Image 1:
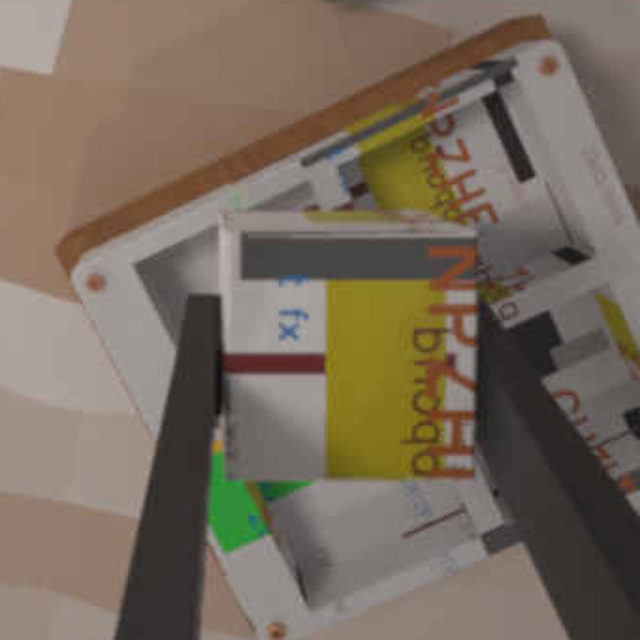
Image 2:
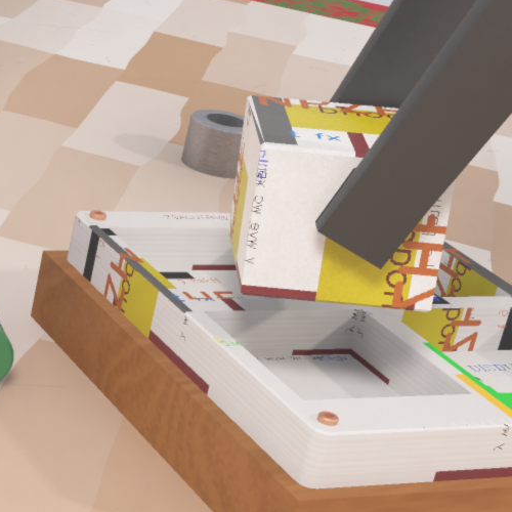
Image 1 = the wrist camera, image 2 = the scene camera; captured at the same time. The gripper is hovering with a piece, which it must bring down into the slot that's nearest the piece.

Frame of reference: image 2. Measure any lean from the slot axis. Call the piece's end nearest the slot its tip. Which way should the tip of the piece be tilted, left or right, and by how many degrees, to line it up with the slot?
Left, 5 degrees

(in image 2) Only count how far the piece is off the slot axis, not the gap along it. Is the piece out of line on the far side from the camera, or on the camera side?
On the far side from the camera, 9.8 mm.

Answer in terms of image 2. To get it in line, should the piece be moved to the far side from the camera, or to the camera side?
To the camera side, 9.8 mm.

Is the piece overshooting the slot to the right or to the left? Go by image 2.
left

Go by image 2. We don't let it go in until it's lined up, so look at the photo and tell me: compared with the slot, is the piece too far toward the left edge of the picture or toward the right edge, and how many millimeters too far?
Toward the left edge, 7.4 mm

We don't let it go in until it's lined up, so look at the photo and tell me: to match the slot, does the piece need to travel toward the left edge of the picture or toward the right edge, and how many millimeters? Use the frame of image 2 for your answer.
Toward the right edge, 7.4 mm

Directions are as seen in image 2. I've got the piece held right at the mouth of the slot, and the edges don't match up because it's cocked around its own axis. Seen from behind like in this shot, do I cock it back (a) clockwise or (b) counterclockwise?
b
